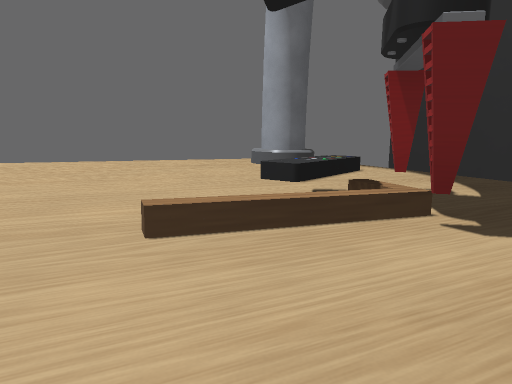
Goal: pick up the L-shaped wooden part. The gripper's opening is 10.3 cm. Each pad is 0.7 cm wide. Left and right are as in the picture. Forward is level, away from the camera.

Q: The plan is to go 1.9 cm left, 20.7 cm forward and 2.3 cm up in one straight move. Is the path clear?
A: Yes
